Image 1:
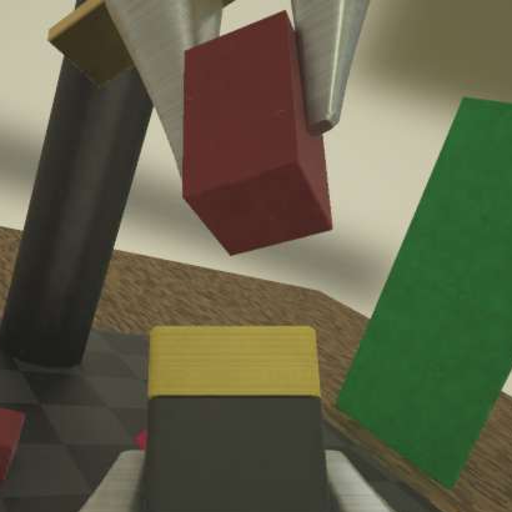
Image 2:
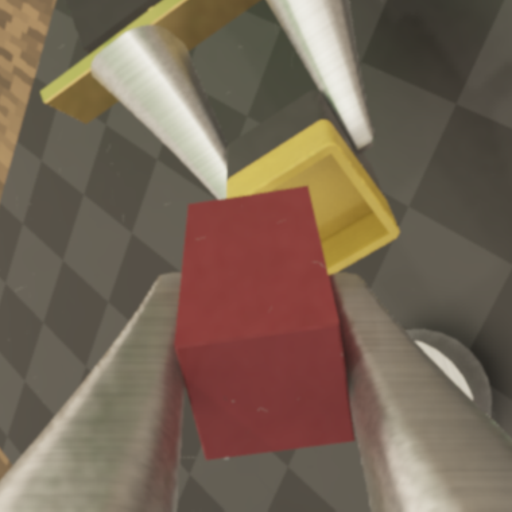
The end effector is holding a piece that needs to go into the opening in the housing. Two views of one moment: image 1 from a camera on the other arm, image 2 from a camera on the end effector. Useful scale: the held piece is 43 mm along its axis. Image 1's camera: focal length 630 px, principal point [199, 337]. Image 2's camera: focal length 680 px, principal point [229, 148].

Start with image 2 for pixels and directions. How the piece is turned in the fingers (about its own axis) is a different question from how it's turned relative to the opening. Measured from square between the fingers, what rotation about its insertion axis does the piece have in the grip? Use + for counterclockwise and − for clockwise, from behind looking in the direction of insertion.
10°
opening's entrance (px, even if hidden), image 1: [229, 357]

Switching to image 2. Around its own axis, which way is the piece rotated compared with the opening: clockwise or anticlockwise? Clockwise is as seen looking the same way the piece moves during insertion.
clockwise

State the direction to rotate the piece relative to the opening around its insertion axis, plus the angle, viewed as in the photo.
counterclockwise, 26°
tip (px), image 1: [260, 215]
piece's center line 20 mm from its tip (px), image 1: [257, 143]
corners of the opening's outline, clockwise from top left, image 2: [236, 212], [331, 153], [389, 233], [297, 286]
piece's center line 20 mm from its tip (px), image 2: [261, 303]
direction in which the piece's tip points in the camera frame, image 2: [0.00, -0.43, 0.90]
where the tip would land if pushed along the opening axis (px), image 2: [252, 186]

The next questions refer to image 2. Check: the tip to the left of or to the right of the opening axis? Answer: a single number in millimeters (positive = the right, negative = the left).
-13.7

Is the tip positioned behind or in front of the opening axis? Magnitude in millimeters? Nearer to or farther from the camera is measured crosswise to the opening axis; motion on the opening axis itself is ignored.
13.1 mm in front

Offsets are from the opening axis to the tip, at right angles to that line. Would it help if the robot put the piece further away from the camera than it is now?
Yes
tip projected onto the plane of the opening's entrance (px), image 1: [265, 322]
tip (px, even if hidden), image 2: [257, 244]
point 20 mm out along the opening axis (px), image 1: [227, 280]
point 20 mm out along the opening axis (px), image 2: [323, 269]
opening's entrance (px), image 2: [313, 223]
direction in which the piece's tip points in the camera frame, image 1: [0.00, 0.91, -0.42]
